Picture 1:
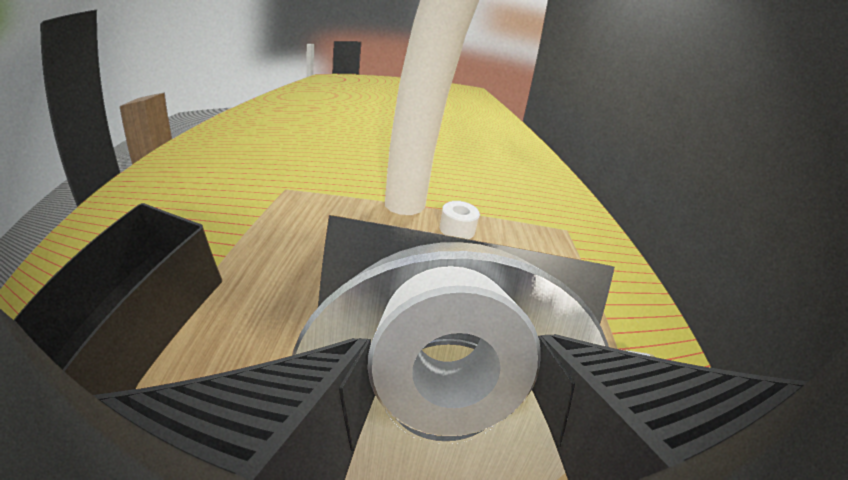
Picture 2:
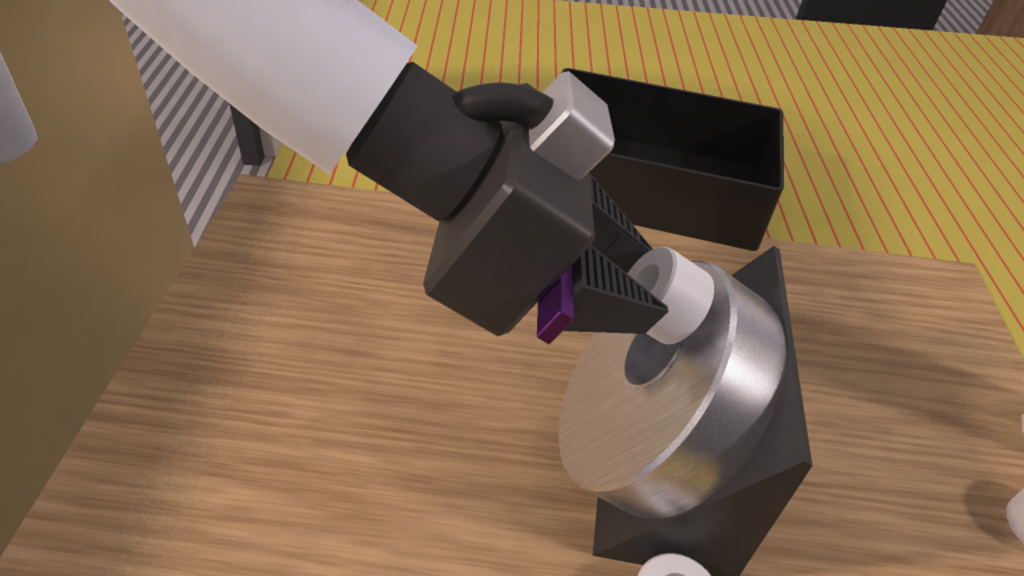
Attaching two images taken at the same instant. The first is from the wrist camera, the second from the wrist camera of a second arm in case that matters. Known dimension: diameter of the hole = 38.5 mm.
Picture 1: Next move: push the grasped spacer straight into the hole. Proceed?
Not yet. Swing the grasped spacer's rear end 3° left, pivoting on its leading end. Move the grasped spacer 1 mm left and 25 mm away from the camera. Then push it straight in.

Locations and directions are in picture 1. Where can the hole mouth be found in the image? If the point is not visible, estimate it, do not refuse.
(446, 398)

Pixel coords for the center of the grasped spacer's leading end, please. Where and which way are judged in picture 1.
(448, 332)

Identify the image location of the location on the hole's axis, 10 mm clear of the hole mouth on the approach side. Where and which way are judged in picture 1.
(447, 416)

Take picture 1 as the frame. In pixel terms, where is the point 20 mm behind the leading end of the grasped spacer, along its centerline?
(455, 367)

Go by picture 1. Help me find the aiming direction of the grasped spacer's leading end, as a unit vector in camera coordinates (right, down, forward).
[0.01, -0.08, 1.00]

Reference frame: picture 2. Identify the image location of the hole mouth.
(652, 347)

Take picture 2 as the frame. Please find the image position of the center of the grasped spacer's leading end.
(682, 306)

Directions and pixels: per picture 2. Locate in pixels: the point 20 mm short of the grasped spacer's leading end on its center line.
(648, 285)

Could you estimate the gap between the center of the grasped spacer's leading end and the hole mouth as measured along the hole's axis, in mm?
6 mm

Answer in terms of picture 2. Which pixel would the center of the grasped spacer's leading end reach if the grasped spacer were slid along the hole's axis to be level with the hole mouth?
(692, 313)

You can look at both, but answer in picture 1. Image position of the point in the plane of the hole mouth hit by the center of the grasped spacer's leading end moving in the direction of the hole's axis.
(448, 325)
